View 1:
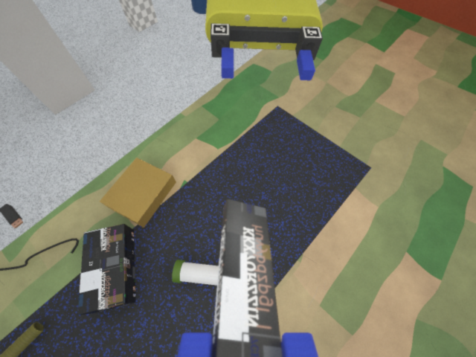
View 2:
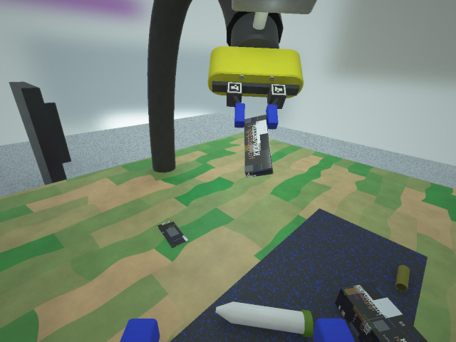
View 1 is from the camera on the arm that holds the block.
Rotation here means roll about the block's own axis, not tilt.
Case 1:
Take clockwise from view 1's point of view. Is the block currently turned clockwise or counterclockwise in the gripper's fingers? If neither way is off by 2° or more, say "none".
clockwise
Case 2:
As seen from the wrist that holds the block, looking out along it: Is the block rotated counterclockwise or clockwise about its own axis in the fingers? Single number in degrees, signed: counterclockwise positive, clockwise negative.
-18.3
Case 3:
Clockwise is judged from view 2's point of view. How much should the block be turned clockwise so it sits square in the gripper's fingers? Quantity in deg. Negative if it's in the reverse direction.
+18.3
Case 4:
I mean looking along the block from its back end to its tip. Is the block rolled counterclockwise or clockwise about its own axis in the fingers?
clockwise
